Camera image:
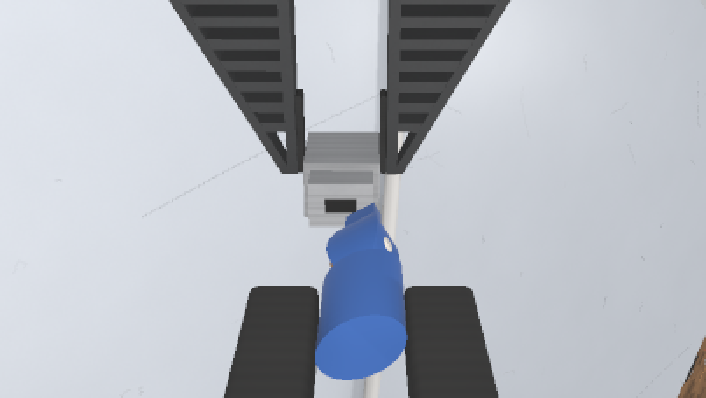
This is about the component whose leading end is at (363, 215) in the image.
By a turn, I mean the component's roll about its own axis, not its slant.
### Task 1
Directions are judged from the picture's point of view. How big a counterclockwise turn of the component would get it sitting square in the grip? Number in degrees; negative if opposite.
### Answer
-30
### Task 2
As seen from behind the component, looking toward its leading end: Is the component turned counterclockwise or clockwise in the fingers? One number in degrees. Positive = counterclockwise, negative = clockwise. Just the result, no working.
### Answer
30
